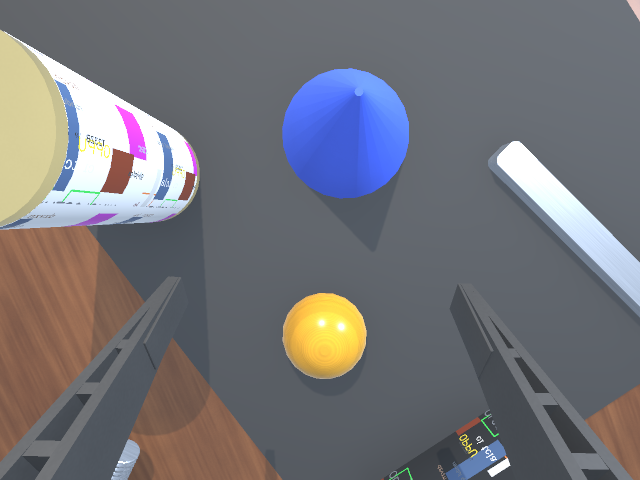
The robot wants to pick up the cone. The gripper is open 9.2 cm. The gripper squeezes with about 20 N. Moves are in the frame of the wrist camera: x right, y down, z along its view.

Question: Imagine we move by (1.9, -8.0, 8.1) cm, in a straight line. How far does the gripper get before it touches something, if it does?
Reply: All the way
